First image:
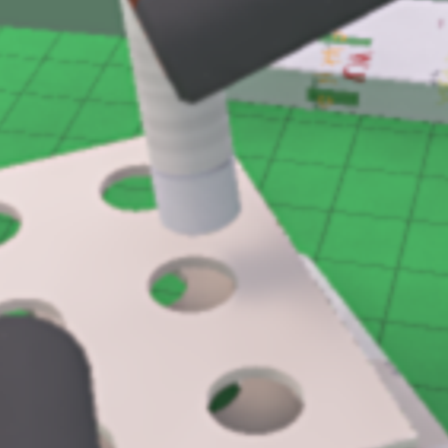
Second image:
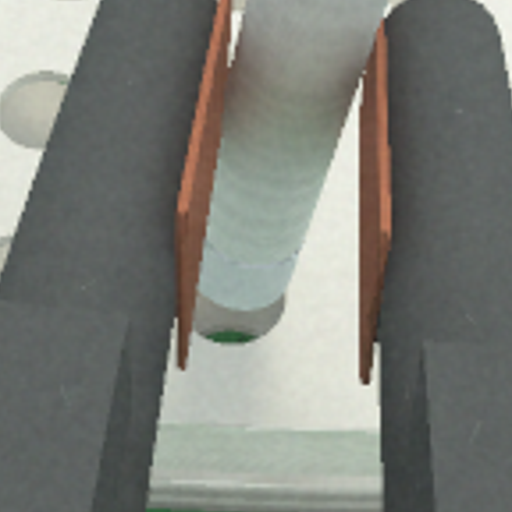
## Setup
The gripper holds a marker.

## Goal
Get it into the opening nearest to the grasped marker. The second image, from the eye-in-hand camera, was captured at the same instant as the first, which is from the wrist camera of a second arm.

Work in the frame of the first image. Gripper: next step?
Tilt the marker's tail end 5° right and 7° toward the camera, pivoting on its lower end. Move the marker 0.0022 m left and 0.0017 m toward the camera. Then slide it straight in.
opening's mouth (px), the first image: (192, 283)
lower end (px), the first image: (201, 217)
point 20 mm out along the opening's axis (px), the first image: (185, 188)
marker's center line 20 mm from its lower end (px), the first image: (184, 110)
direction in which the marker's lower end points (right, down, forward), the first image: [0.16, 0.86, 0.48]
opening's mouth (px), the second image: (231, 296)
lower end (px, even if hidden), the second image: (238, 268)
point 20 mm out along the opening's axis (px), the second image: (231, 222)
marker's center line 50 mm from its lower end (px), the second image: (313, 9)
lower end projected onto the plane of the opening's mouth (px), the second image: (237, 312)
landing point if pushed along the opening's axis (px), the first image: (204, 276)
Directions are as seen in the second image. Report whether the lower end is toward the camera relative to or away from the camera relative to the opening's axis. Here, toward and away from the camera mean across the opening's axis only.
toward
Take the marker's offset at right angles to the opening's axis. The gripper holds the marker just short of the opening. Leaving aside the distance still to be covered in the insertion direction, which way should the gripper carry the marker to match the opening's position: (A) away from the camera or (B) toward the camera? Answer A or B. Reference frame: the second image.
A
